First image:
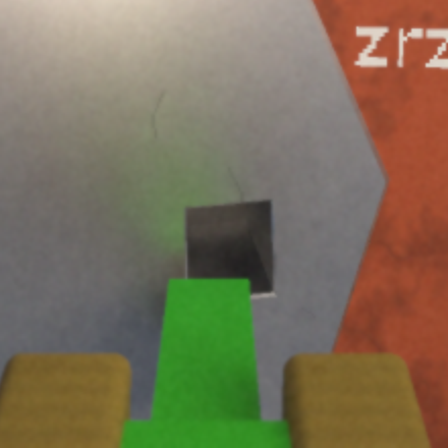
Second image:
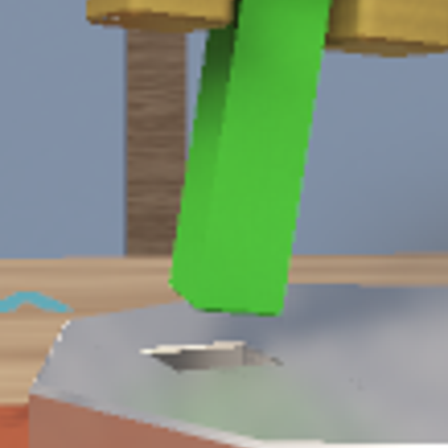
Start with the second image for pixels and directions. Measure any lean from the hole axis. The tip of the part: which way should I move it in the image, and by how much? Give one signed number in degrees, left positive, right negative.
-9°

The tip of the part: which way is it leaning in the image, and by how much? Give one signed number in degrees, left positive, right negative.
9°

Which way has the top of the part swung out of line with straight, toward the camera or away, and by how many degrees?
Toward the camera, 2°

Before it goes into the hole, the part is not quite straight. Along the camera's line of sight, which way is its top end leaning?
Toward the camera

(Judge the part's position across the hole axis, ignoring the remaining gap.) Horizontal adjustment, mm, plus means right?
-1.1 mm

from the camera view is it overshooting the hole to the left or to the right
to the right

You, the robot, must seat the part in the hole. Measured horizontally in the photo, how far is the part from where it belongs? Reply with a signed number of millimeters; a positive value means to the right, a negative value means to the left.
+1.1 mm

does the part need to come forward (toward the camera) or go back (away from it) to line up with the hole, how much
forward, 5.6 mm
